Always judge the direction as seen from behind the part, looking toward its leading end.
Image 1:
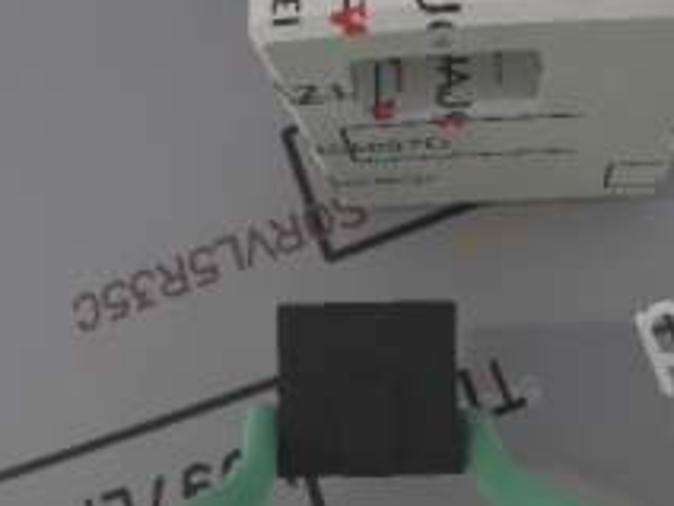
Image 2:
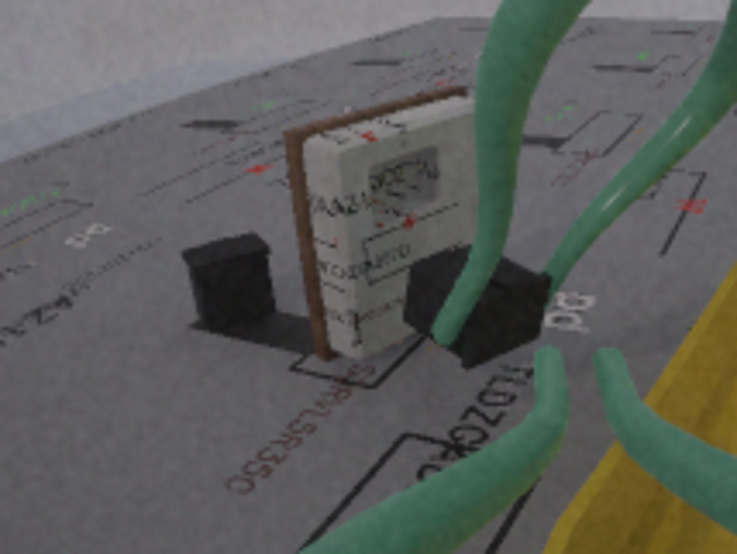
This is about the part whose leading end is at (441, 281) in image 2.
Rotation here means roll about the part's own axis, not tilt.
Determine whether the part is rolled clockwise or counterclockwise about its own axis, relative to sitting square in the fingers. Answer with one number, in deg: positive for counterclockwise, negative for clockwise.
7
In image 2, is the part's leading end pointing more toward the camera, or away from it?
away
